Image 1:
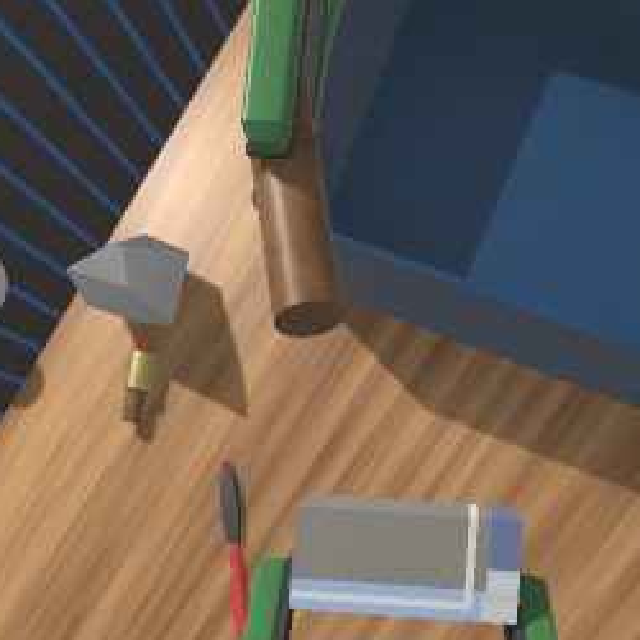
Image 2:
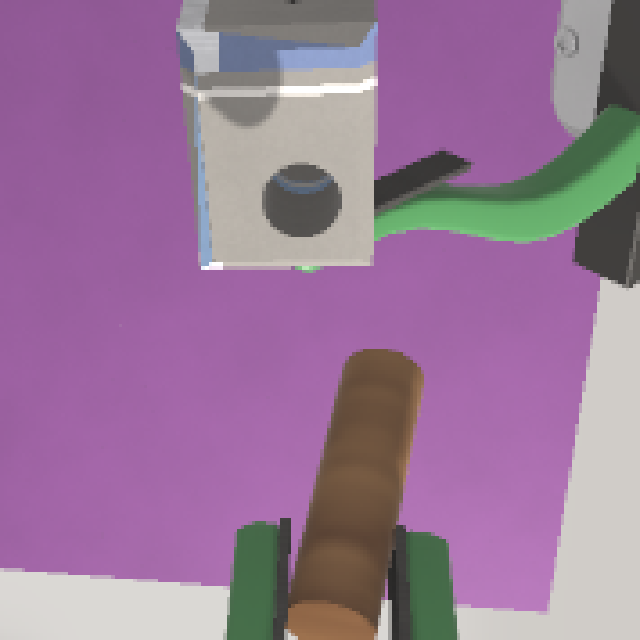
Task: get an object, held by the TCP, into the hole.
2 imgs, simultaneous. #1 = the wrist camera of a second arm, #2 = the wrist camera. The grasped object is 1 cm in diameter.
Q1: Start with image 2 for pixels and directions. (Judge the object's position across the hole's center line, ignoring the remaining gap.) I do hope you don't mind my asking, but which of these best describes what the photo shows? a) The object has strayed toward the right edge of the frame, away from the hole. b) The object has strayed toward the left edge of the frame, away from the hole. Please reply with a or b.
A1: a
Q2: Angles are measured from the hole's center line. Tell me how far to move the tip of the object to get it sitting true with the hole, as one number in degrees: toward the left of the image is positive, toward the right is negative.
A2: 10.3°
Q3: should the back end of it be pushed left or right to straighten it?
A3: right
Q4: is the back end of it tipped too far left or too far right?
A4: left
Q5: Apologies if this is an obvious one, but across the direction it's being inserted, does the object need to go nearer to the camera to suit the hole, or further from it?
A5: nearer
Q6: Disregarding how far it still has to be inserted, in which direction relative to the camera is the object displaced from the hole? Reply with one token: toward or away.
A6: away
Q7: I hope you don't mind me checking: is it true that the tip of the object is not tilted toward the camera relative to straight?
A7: No
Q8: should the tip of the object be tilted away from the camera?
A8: yes
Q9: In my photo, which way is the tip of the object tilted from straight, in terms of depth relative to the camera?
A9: Toward the camera
